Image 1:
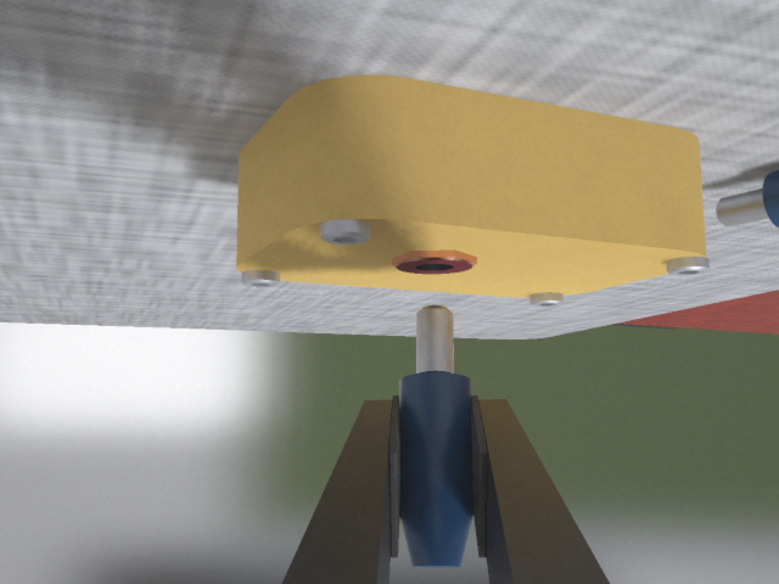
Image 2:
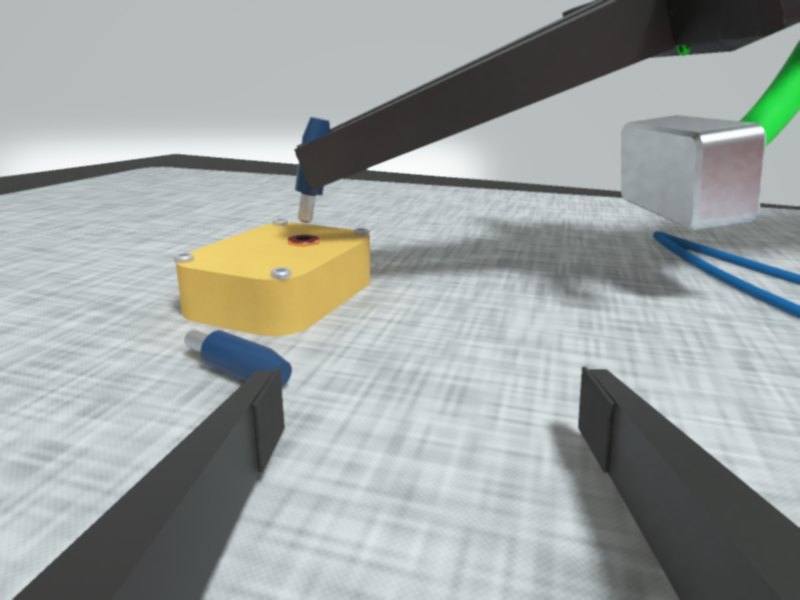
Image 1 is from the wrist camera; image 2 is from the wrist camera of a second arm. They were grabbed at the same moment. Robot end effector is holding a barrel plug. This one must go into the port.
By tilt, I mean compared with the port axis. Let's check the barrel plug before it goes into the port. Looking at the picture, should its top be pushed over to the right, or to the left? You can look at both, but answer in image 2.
Left
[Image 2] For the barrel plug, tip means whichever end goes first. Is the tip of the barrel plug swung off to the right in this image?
No.
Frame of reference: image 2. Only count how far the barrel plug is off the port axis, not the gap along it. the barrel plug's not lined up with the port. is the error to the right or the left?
to the right
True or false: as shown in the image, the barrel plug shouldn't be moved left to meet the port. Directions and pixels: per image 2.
False
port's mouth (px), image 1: (434, 267)
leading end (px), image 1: (434, 309)
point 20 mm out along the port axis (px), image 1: (436, 400)
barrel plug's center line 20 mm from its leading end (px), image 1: (435, 442)
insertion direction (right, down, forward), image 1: [0.00, -0.99, 0.16]
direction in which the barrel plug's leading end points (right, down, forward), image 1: [0.01, -0.94, 0.34]
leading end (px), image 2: (304, 221)
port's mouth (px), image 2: (303, 238)
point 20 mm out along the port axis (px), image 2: (301, 184)
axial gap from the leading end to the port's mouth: 6.5 mm
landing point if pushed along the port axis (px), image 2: (305, 238)
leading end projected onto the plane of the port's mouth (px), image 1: (434, 266)
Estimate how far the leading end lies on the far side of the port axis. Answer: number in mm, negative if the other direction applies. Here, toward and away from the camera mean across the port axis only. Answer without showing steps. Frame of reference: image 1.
-0.6
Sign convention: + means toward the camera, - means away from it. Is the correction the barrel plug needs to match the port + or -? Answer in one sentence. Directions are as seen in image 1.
The correction is -.
